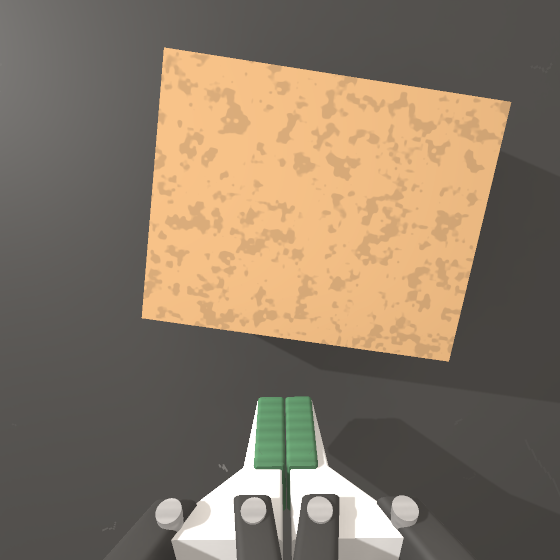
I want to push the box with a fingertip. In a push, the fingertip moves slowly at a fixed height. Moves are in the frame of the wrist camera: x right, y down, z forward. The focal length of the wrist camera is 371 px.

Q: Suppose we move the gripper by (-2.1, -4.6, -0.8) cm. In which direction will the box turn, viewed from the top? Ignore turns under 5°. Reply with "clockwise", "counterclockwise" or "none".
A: clockwise
